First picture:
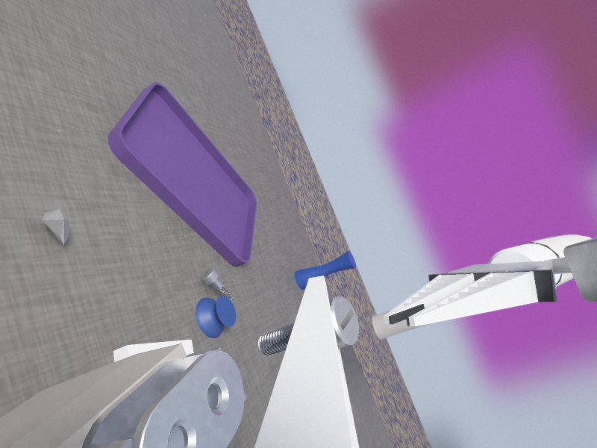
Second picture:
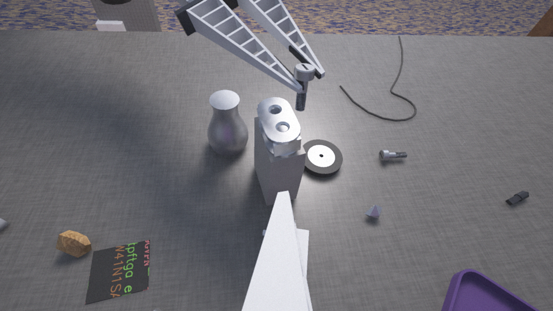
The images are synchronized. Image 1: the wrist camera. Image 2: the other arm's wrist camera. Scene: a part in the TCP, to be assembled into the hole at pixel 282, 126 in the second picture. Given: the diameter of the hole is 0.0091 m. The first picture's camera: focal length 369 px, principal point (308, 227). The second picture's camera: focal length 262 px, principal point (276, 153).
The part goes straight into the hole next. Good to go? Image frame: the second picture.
No. Swing the part's back end 4.2° to the left and 13.5° toward the viewer, pivoting on its leading end. Move the part 14 mm to the left and 1 mm away from the viewer. Then slide it straight in.
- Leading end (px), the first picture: (265, 344)
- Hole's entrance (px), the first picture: (218, 395)
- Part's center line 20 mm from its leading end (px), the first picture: (309, 330)
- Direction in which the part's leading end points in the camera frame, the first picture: [-0.79, 0.38, 0.49]
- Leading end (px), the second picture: (299, 109)
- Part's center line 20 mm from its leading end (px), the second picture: (302, 86)
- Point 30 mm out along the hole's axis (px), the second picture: (282, 100)
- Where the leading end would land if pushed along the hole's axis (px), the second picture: (298, 127)
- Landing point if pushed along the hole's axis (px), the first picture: (213, 355)
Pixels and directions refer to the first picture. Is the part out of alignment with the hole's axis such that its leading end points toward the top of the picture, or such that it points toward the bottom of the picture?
Down
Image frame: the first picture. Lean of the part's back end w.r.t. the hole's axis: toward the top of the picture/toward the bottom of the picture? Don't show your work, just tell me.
Up
